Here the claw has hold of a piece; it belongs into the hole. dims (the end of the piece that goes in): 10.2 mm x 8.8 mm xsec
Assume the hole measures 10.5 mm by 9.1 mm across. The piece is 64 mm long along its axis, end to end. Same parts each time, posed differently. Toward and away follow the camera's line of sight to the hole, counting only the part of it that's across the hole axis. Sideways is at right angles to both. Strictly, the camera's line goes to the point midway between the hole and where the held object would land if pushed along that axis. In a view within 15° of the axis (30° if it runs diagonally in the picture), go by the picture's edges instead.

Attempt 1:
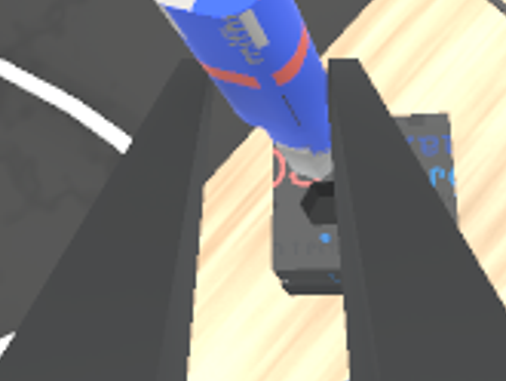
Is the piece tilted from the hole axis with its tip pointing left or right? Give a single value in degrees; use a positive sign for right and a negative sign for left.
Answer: 3

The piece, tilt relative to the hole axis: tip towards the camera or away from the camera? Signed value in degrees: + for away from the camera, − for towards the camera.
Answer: -2
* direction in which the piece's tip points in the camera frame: [0.24, 0.41, 0.88]

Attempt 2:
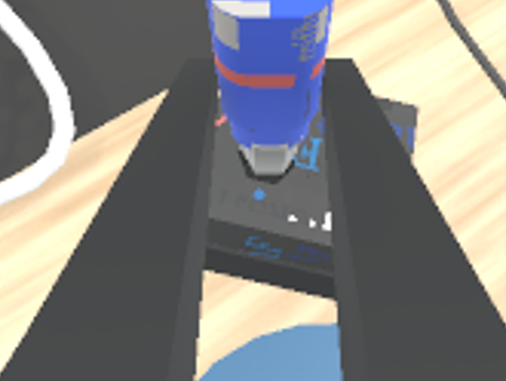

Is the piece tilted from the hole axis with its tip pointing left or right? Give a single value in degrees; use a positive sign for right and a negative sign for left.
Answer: 6

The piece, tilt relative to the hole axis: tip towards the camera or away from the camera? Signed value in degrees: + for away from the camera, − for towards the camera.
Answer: 9

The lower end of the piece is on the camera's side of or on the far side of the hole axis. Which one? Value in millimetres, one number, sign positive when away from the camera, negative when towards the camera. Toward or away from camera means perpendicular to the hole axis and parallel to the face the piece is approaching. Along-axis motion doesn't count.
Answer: 0.0
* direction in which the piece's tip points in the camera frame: [0.00, 0.39, 0.92]

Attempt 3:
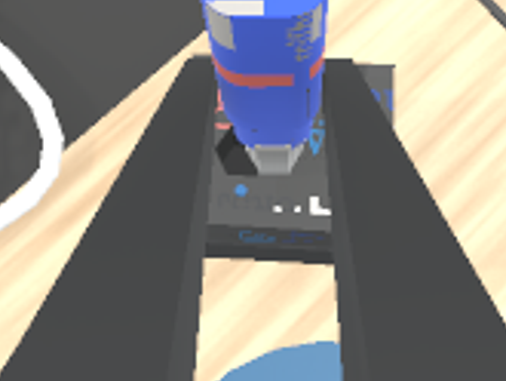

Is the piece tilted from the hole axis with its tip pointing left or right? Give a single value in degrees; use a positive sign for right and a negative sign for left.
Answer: 1

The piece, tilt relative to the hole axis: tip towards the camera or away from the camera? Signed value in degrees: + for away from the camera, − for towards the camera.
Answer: 0

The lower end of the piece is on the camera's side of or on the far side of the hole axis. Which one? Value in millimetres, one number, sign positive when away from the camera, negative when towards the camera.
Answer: -0.3
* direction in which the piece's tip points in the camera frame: [0.02, 0.39, 0.92]
